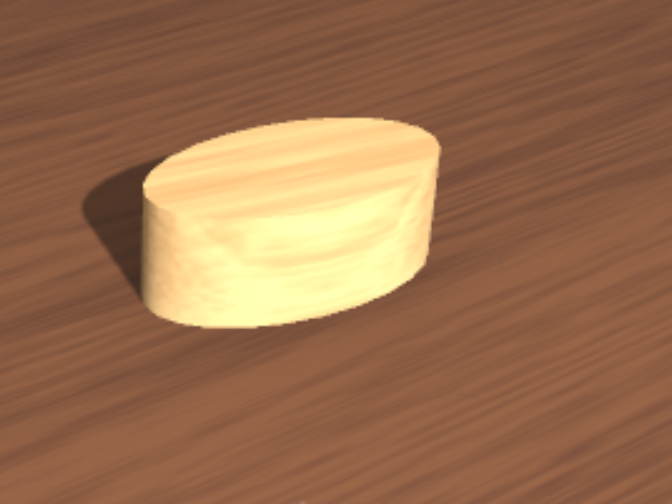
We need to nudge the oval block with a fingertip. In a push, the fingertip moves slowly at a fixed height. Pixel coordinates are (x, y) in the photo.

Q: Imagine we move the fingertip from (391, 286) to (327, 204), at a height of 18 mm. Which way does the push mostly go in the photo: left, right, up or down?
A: up

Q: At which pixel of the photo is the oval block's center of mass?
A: (291, 219)

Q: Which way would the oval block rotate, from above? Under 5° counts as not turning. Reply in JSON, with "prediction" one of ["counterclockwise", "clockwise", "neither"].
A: {"prediction": "counterclockwise"}
